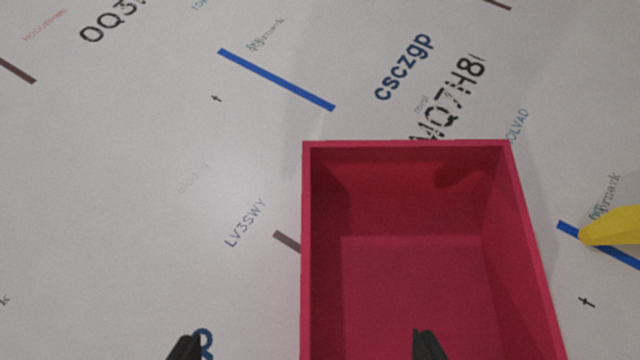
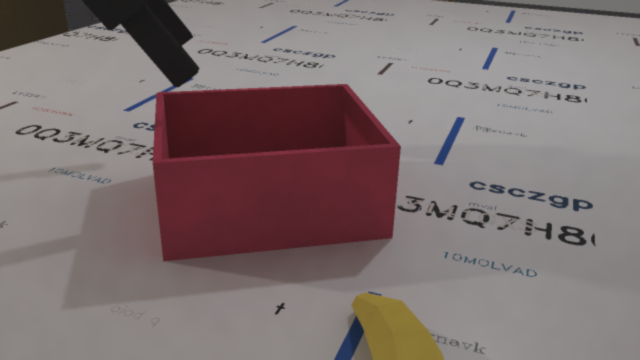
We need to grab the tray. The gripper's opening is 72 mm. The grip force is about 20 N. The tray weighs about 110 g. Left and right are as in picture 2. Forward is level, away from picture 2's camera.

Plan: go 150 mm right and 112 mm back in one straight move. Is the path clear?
Yes.
